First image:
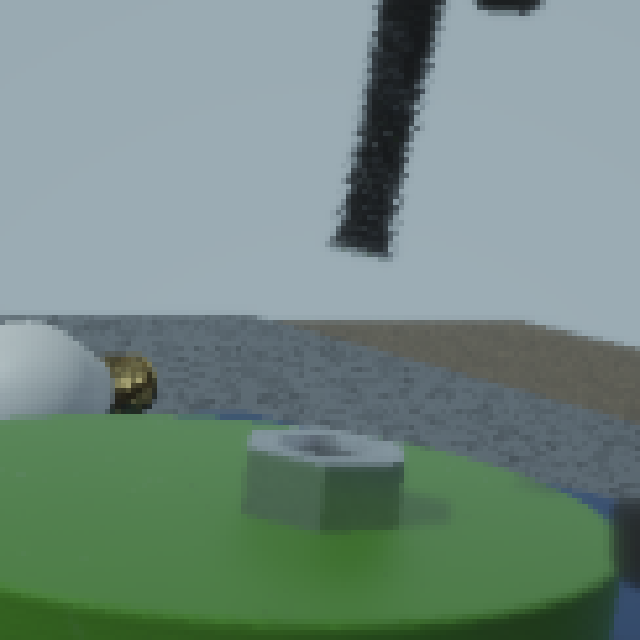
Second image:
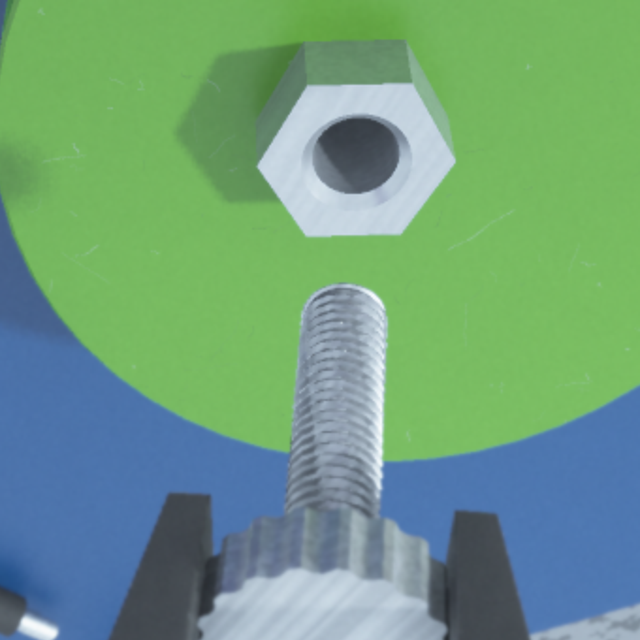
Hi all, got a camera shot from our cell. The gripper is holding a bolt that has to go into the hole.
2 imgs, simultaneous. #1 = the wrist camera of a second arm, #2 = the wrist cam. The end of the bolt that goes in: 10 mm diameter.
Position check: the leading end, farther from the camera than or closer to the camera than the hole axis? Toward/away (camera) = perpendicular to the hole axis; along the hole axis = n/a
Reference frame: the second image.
farther

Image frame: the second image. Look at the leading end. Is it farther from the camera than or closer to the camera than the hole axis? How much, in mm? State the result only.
farther, 0.7 mm

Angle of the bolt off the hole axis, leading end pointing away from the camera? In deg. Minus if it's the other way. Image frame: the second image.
3

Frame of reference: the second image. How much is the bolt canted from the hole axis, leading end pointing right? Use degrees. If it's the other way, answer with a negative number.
6

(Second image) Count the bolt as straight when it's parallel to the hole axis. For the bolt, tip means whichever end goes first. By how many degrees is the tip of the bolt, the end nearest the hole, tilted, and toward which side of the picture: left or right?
6° to the right
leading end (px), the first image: [360, 252]
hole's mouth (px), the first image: [326, 445]
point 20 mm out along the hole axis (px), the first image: [339, 304]
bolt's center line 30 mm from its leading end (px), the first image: [406, 28]
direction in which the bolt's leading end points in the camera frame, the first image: [-0.20, 0.94, 0.26]
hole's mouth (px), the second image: [356, 163]
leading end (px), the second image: [344, 315]
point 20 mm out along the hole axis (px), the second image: [367, 267]
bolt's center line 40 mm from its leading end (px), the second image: [327, 582]
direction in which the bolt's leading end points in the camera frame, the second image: [0.06, -0.80, 0.60]
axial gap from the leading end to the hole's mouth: 27.0 mm
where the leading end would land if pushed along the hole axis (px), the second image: [331, 171]
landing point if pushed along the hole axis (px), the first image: [341, 443]
